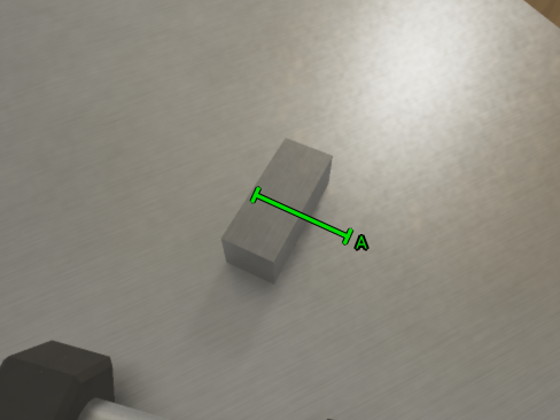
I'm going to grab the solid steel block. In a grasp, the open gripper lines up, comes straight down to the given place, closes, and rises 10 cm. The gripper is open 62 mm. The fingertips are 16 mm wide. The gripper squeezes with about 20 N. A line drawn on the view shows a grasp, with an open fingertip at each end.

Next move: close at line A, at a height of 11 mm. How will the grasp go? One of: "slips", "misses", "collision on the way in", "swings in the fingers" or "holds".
holds
